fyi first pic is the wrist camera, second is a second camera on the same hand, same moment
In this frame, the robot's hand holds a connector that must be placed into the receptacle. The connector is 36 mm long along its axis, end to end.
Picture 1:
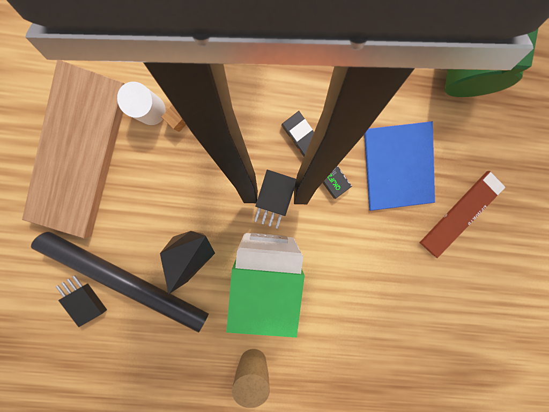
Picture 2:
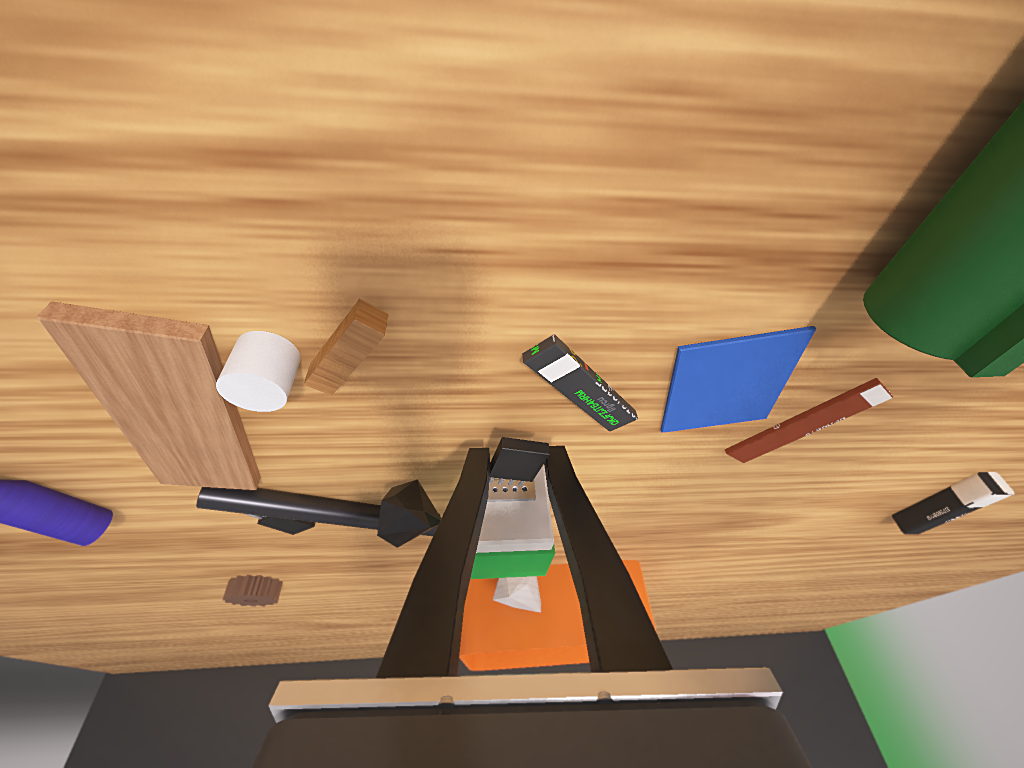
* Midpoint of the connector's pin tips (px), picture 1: (265, 224)
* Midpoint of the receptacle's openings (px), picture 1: (269, 236)
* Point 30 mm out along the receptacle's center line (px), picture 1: (273, 193)
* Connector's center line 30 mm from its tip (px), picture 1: (279, 183)
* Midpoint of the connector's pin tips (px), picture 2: (505, 483)
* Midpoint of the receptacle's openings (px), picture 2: (510, 489)
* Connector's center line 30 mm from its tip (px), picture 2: (522, 452)
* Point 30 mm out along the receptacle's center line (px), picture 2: (514, 460)
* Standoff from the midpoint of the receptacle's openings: 8 mm
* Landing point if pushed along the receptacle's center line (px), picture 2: (504, 490)
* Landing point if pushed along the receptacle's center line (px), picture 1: (264, 235)
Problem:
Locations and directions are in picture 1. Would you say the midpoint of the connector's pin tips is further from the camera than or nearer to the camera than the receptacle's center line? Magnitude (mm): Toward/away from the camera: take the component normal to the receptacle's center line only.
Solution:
Nearer, 1 mm
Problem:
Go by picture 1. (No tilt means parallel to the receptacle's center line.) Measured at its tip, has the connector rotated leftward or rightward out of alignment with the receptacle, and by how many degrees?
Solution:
Leftward, 12°
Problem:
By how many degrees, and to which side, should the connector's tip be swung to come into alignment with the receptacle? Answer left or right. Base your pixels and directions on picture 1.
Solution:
12 degrees, right
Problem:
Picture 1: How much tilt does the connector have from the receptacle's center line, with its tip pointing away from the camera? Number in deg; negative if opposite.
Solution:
-1
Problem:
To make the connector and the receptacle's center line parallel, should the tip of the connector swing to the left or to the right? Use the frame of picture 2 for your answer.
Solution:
Right
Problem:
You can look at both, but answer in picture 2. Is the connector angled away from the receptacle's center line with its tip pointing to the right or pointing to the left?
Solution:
Left
